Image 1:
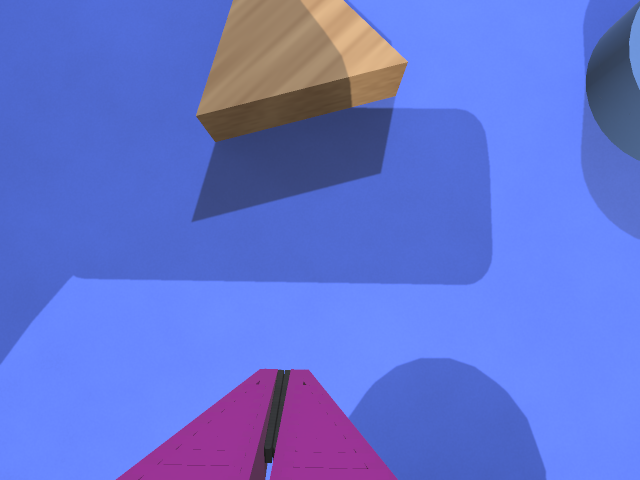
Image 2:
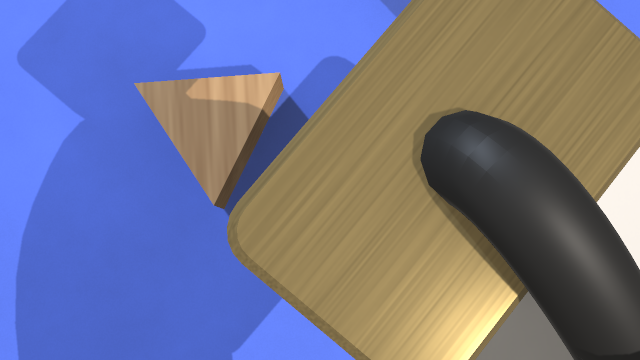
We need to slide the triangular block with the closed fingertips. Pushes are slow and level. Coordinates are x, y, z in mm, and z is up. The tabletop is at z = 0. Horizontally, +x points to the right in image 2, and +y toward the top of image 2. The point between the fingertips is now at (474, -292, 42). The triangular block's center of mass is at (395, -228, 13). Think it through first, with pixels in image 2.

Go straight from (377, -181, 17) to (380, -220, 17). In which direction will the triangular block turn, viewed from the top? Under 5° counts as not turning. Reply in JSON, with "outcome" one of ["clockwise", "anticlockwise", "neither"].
Center of mass: (214, 125)
Path: (177, 28) to (181, 107)
Looking along the push, its line passes 14 mm right of the center of mass.
Pushing on the right turns it counterclockwise.
Answer: {"outcome": "anticlockwise"}
